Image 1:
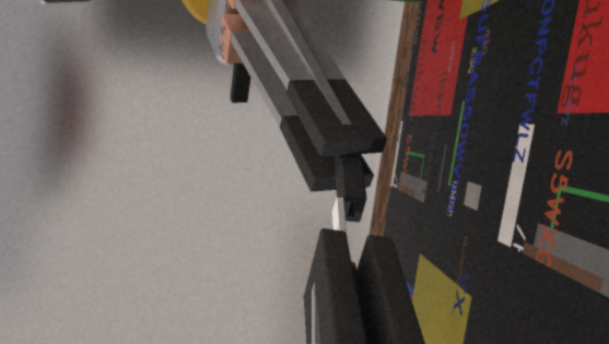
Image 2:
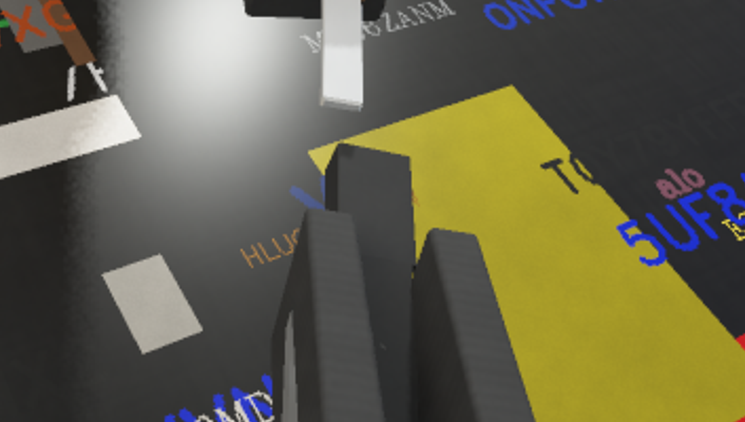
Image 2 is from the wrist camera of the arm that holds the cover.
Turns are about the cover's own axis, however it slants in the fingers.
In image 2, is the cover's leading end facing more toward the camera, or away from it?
Away
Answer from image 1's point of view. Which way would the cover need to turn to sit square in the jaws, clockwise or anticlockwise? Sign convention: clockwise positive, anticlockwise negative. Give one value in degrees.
3.2
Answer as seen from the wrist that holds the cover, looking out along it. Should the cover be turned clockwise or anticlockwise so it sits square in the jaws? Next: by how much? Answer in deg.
Anticlockwise, 3.2°
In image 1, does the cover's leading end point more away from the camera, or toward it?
Toward
